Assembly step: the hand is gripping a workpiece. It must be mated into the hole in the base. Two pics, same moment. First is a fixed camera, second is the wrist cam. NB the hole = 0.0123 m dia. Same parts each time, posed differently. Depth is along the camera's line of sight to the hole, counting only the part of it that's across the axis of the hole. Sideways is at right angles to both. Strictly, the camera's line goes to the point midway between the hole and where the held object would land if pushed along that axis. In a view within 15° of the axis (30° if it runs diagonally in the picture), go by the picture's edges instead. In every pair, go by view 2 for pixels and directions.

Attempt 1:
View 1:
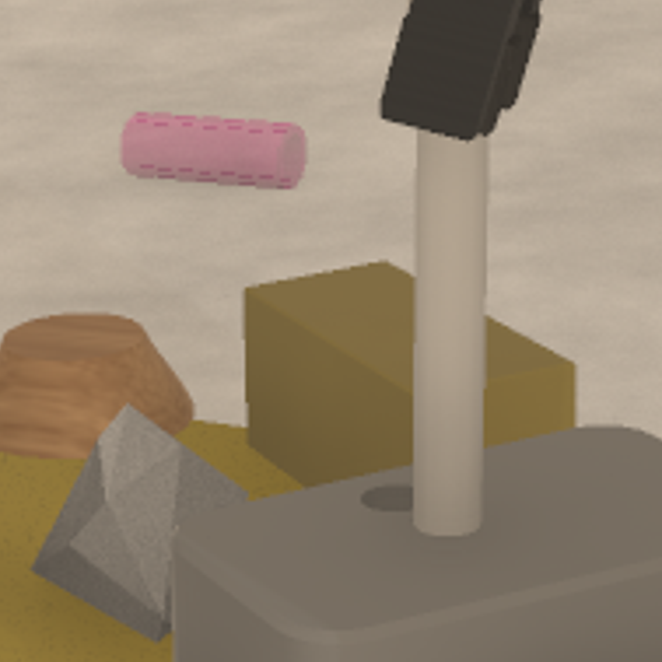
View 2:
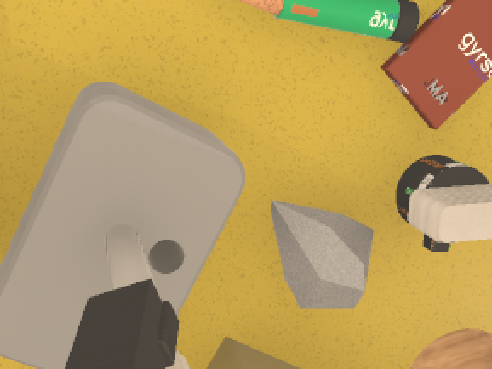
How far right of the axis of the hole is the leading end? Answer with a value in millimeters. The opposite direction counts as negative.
-12.7
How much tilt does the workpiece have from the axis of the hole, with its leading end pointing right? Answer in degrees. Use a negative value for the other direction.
-1
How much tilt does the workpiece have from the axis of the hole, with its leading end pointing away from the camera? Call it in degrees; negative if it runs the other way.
-4
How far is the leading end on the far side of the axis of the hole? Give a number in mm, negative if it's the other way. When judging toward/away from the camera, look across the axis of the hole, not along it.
-10.4

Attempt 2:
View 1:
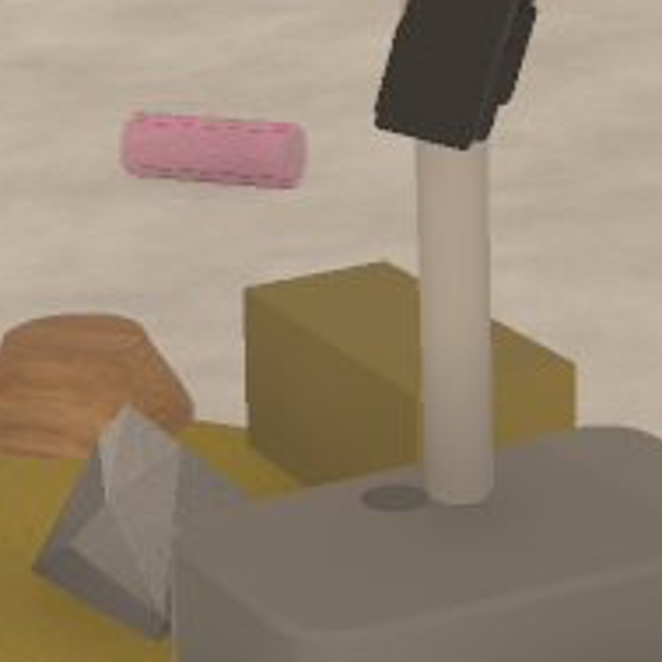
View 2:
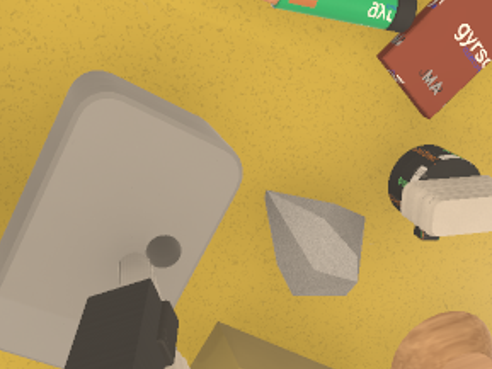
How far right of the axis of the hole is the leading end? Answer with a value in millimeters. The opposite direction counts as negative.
-11.0
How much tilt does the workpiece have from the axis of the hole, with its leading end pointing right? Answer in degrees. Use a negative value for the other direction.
1
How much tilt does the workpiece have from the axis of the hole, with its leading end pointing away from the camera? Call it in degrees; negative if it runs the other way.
7
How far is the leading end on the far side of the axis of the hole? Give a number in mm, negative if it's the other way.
1.4

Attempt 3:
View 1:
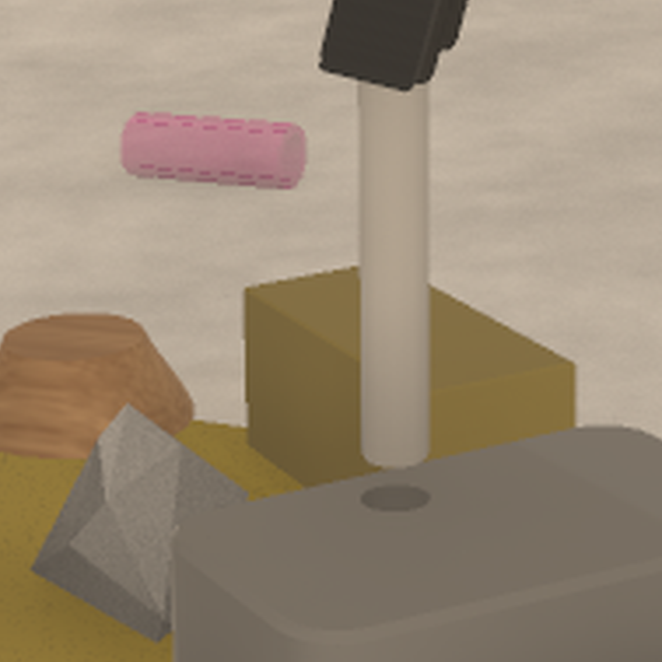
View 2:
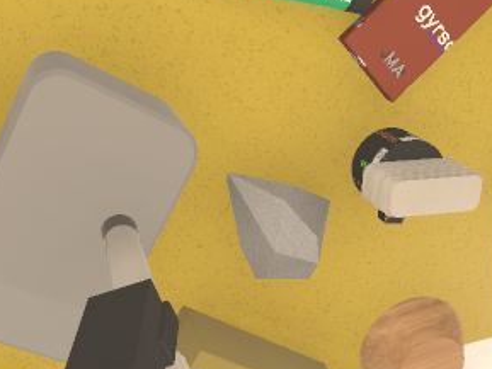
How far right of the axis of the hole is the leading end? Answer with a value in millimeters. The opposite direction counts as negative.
0.0
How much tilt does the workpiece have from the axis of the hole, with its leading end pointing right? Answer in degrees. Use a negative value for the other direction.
0
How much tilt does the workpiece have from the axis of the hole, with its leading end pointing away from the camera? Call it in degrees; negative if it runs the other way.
0
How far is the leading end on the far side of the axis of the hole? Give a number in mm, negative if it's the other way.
0.0

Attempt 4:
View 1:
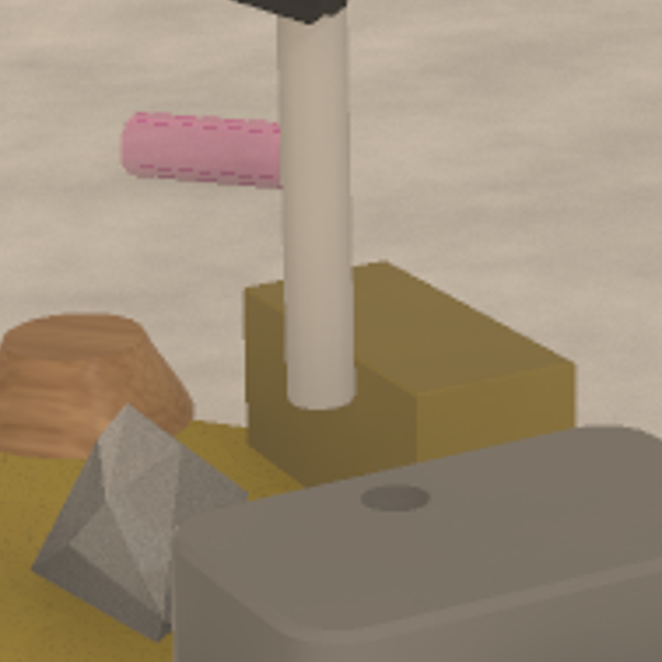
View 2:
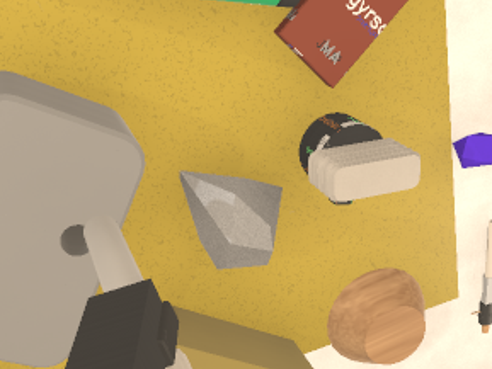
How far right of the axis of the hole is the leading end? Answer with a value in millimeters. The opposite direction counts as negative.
8.4
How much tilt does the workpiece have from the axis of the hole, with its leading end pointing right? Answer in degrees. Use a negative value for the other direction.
-1
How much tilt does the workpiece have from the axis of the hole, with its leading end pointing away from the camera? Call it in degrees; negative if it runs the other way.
-2
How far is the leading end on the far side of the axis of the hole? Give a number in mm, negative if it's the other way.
-11.0

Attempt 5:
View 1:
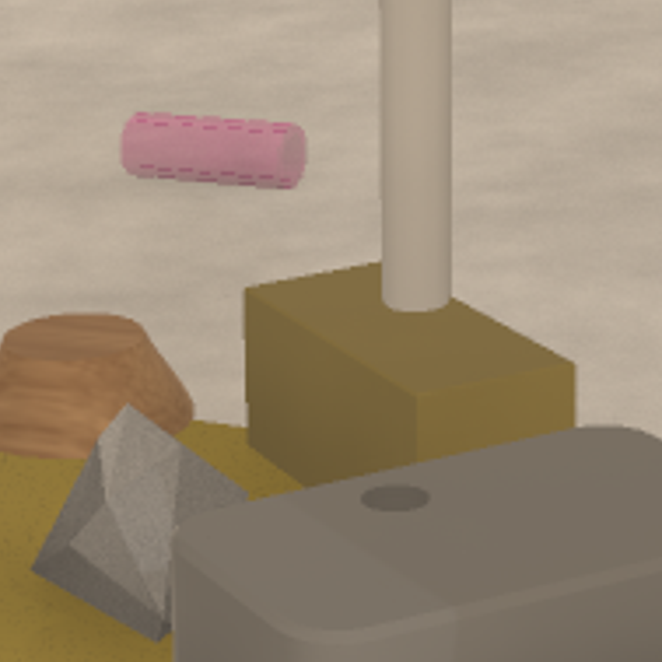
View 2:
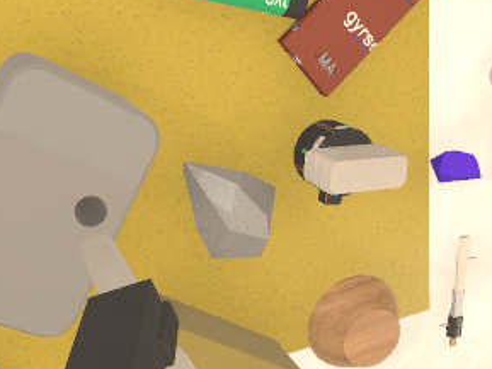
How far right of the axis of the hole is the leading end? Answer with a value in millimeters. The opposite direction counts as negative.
-3.7
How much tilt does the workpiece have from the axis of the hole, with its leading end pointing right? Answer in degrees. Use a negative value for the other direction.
0
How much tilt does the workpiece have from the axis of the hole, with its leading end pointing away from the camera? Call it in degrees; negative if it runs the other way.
0
